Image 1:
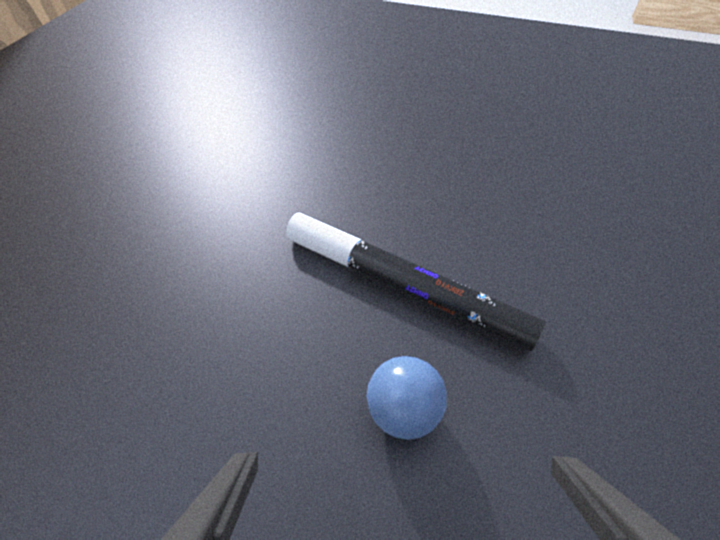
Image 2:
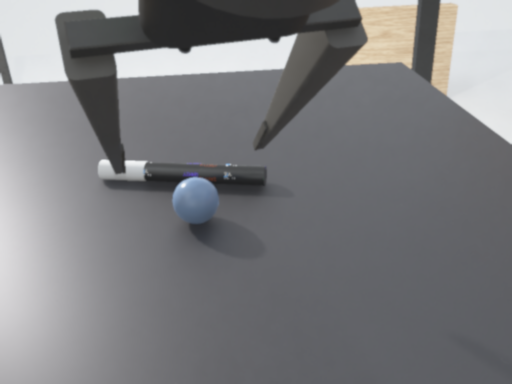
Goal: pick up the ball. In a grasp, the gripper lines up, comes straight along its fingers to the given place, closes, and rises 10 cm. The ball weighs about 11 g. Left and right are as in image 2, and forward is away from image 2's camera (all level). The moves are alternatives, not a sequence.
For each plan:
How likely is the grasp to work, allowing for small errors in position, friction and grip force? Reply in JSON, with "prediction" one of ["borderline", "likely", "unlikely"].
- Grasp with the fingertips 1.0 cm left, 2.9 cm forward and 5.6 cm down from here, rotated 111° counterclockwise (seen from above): {"prediction": "likely"}
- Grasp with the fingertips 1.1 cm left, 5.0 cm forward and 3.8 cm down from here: {"prediction": "unlikely"}
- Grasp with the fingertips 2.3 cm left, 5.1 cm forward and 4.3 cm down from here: {"prediction": "unlikely"}
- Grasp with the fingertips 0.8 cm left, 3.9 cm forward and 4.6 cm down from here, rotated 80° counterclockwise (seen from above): {"prediction": "likely"}
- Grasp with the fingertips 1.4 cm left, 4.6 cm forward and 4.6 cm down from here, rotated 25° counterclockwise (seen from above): {"prediction": "borderline"}
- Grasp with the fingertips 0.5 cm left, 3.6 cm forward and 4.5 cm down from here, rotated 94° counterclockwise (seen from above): {"prediction": "likely"}
